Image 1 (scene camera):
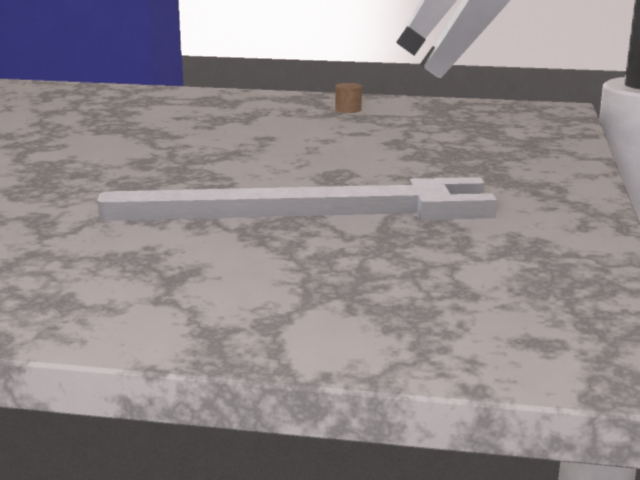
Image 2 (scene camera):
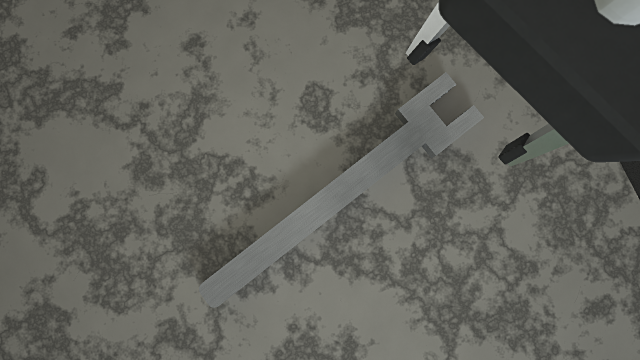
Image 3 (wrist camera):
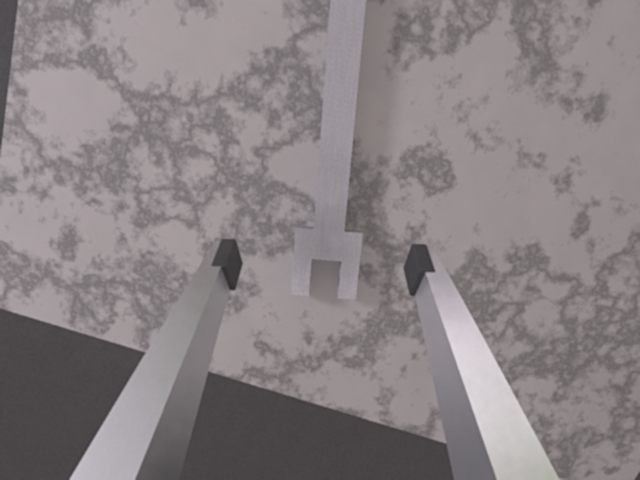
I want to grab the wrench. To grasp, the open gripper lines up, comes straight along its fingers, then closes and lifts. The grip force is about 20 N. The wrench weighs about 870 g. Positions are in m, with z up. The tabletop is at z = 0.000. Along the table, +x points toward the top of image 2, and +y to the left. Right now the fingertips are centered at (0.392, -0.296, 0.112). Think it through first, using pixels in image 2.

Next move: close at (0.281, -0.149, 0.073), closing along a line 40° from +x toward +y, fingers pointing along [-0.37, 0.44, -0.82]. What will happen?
Open fingertips: (197, 240) and (262, 323)
Their height above the table: 0.073 m
Way in: clear.
Between the pads: nothing. They close 0.067 m short of it.
Answer: The fingers miss it, and close on air.
